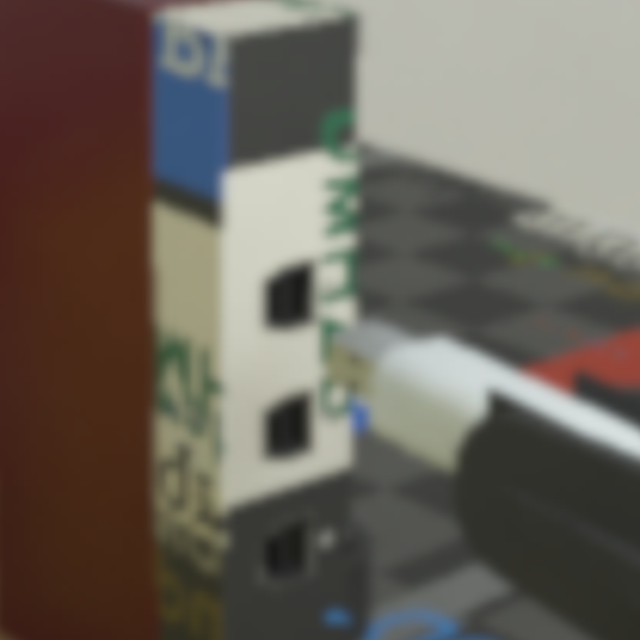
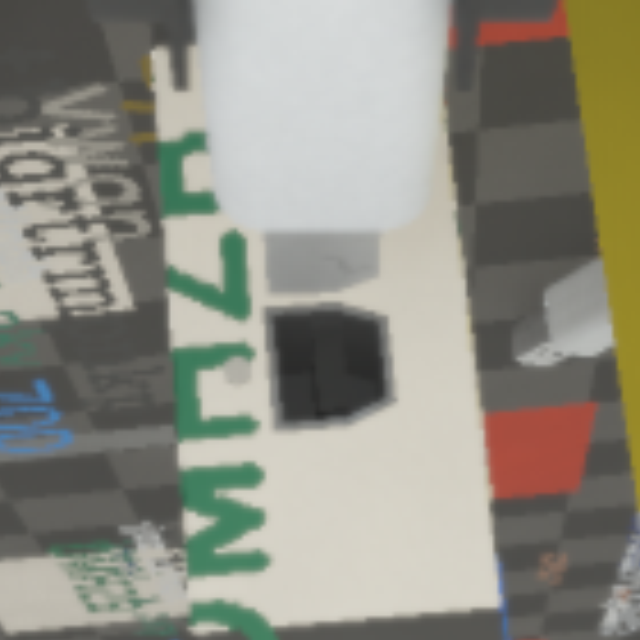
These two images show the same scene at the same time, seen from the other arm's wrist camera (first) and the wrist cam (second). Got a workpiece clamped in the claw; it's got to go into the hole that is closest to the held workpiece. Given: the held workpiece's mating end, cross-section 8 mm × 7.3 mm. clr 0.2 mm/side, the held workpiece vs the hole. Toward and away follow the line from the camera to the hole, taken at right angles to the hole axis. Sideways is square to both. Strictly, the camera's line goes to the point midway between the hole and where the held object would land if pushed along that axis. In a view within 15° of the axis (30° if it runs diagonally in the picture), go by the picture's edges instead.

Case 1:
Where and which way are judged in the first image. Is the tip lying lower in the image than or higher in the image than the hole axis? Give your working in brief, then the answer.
Tip at [348, 354], hole at [288, 297]
Gap along the axis ≈ 12.1 mm
Pushed straight in, it lands at [289, 327]
Its miss has a component of 26.7 px down in the image
Scale that way ≈ 7.73 px/mm
Offset = 26.7 / 7.73 = 3.5 mm
Final answer: Lower

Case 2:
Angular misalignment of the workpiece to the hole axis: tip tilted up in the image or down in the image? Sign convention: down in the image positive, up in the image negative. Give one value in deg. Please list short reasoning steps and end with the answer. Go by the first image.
Tip at [348, 354]
20 mm back along its center line: [453, 406]
If it were straight, that would be at [454, 402]
The difference has a component of 4.7 px down in the image
At about 8.32 px/mm, that's 4.7 / 8.32 = 0.6 mm
Its tail end leans asin(0.6 / 20) = 2° that way, so its tip points up in the image
Final answer: -2

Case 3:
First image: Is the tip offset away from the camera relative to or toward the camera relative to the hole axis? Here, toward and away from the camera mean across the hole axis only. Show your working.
The first image: tip at [348, 354], hole at [288, 297]
The second image: tip at [322, 240], hole at [330, 364]
Let g be the gap along the axis, d the offset away from the first image's camera, and s the offset downward in the first image
s ≈ 3.4 mm
In the first image it looks 9.8 mm out along the axis: 0.68 g + 0.74 d - 0.01 s = 9.8
In the second image it looks -0.4 mm across the axis (right is positive): -0.9 d + 0.45 s = -0.4
Solving: g = 12.1 mm, d = 2.1 mm
Final answer: Away
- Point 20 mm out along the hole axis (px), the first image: [389, 342]
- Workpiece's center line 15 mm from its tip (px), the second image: [322, 127]
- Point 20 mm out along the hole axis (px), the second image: [329, 246]
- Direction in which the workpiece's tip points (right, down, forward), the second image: [0.00, 0.36, 0.93]
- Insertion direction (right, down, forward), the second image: [0.00, 0.33, 0.94]
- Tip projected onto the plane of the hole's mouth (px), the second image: [323, 311]

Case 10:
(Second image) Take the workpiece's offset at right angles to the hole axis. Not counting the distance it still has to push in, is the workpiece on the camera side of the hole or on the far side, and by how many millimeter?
On the far side, 4.1 mm.

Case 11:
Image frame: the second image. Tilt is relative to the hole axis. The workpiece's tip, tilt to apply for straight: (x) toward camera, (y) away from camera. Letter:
y

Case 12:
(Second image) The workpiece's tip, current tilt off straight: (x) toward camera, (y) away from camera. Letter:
x
